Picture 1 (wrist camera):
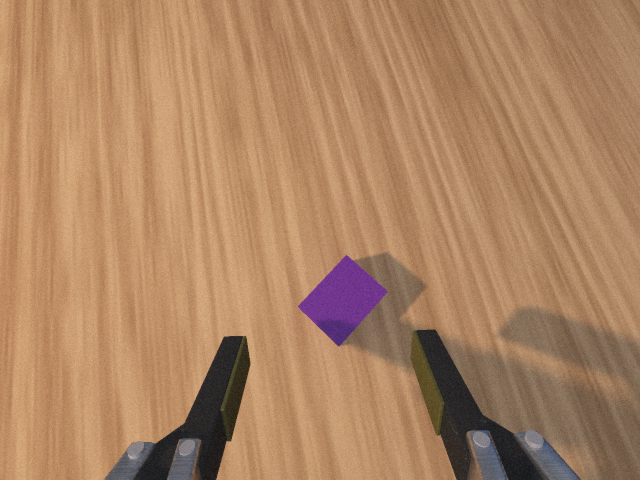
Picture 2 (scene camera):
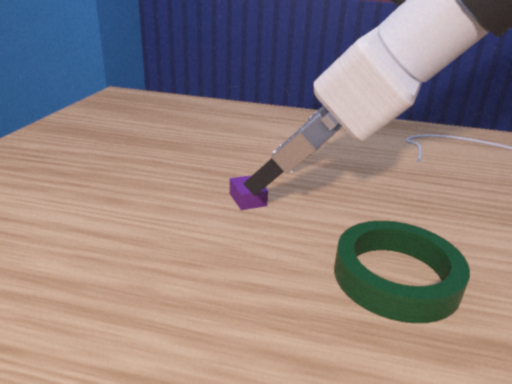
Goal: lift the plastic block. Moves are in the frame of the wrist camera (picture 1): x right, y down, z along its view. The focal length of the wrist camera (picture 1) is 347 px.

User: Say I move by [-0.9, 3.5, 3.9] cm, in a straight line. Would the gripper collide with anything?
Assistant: Yes.

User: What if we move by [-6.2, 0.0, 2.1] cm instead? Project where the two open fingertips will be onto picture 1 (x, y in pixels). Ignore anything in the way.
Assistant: [134, 336] and [276, 331]

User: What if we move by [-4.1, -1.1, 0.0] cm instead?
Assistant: [155, 326] and [317, 320]
